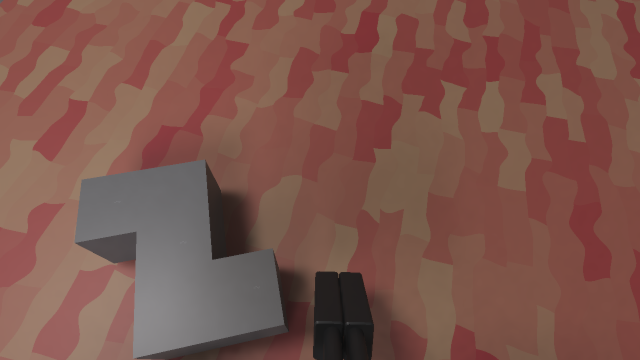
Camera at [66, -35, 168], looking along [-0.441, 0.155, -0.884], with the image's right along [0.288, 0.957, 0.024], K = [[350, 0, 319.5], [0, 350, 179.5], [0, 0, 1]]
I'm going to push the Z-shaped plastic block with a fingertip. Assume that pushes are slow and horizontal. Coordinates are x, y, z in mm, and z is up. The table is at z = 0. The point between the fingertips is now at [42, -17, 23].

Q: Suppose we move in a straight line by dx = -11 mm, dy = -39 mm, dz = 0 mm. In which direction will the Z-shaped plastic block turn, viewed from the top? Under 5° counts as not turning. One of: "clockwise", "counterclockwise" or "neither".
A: clockwise

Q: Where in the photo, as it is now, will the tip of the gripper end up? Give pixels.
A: [237, 288]

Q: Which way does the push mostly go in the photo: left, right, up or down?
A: left

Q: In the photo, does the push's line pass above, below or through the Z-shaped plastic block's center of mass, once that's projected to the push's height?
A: Below it
